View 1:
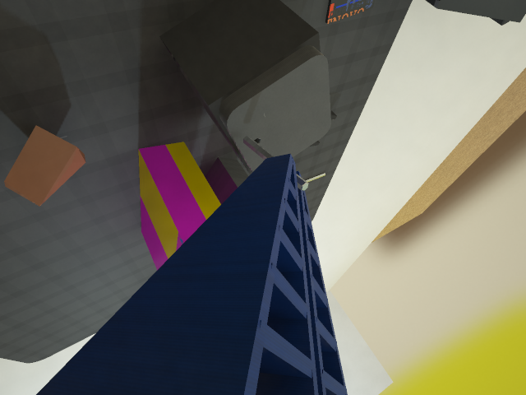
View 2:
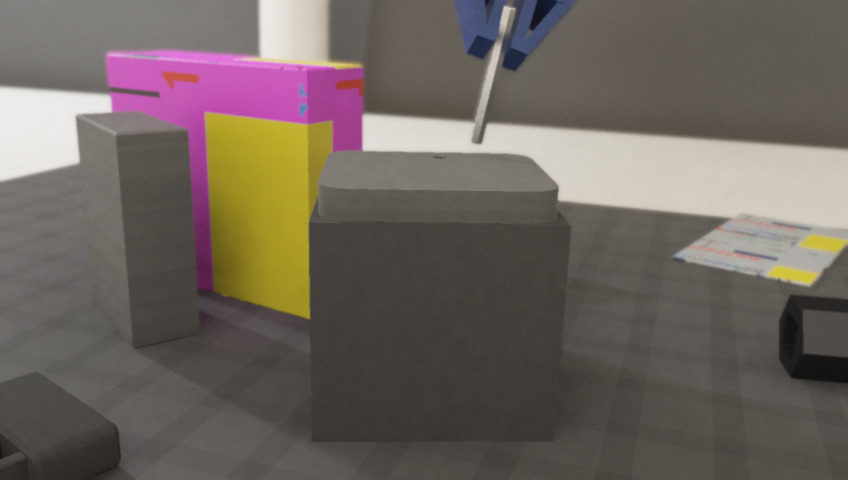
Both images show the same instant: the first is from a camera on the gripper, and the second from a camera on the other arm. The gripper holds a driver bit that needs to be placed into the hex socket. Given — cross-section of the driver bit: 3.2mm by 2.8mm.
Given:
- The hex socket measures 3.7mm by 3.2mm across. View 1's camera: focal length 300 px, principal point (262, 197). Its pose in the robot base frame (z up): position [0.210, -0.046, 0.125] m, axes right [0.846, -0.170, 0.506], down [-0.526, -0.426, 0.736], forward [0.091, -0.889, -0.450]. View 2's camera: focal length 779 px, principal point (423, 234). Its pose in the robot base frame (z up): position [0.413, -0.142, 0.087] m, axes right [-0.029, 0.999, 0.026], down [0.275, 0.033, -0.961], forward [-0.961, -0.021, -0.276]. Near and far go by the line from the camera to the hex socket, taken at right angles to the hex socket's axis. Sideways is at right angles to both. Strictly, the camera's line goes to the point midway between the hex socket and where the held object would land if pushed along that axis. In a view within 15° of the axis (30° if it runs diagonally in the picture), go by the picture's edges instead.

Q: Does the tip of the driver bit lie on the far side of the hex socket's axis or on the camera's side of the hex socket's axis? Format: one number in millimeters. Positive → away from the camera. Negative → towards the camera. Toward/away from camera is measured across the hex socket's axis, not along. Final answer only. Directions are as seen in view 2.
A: 4.5

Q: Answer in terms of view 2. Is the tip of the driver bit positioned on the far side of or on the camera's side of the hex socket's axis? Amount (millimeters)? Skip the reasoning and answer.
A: 4.5 mm to the far side

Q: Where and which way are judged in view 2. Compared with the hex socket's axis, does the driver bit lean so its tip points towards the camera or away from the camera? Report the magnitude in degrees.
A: 9° away

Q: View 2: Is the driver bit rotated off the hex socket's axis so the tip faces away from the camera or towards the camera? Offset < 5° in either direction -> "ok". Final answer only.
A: Away

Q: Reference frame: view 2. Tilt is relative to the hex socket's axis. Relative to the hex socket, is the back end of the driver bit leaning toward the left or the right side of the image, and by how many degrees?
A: Toward the right side, 11 degrees

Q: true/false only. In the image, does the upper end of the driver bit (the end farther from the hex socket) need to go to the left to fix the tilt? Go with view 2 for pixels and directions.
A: true

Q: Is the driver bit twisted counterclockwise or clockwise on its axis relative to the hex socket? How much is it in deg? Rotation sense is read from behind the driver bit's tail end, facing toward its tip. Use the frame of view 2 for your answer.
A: Can't tell exactly from this view: probably between 8° clockwise and 22° counterclockwise. I'd look again from closer, or from another side.
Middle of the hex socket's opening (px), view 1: (256, 141)
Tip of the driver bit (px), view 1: (246, 139)
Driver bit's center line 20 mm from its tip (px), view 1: (279, 166)
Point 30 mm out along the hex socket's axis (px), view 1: (298, 197)
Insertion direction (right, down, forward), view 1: [-0.51, -0.74, 0.45]
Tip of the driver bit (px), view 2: (476, 142)
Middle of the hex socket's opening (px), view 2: (439, 157)
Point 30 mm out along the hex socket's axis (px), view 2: (444, 26)
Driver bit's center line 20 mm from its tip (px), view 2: (496, 61)
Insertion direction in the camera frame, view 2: [-0.03, 0.96, 0.28]
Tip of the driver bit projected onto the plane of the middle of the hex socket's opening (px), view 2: (475, 155)
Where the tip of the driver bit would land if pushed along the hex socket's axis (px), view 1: (242, 134)

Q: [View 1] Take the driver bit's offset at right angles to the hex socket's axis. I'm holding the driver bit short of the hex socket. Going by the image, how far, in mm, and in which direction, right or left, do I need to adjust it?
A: 2.6 mm, right
